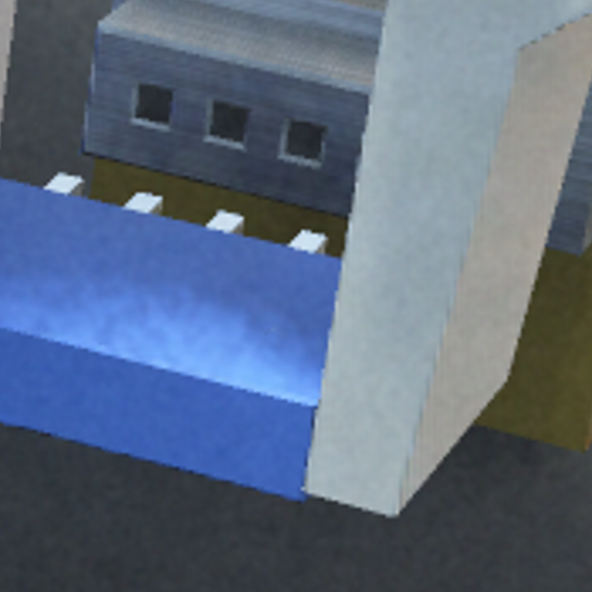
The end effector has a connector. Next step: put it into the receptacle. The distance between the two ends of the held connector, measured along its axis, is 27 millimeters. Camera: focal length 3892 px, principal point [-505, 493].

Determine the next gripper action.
Move the connector 1 mm left. Then guide it straight in.
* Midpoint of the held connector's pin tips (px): [230, 225]
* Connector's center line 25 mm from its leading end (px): [89, 378]
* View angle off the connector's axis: 27°
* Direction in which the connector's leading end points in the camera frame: [0.46, -0.39, 0.80]
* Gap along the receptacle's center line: 17 mm
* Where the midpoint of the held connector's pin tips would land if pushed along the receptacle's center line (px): [321, 141]
